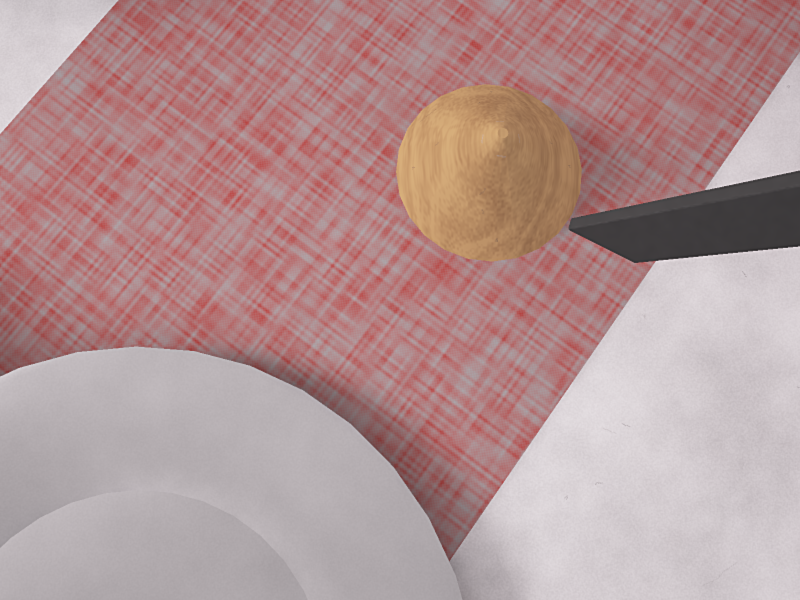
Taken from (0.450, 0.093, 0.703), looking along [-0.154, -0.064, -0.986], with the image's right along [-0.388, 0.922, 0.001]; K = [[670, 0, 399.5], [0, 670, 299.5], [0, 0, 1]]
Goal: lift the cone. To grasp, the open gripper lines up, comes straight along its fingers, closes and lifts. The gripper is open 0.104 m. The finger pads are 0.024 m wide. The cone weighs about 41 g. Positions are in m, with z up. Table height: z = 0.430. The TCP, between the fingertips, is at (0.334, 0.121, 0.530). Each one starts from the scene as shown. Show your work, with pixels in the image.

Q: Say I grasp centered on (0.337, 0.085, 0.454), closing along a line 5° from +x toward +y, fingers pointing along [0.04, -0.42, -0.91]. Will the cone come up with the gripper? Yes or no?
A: Open fingertips: (453, 259) and (529, 22)
Their height above the table: 0.024 m
Way in: clear.
The fingers overlap it by 0.016 m from their tips.
They meet a corner or a slope.
That's too steep for friction to hold.
Answer: No

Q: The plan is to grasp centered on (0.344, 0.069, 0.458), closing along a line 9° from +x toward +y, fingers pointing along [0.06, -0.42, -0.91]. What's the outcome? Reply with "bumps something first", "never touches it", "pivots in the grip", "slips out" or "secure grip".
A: Open fingertips: (417, 259) and (479, 13)
Their height above the table: 0.028 m
Way in: clear.
The fingers overlap it by 0.018 m from their tips.
They meet a corner or a slope.
That's too steep for friction to hold.
Answer: slips out
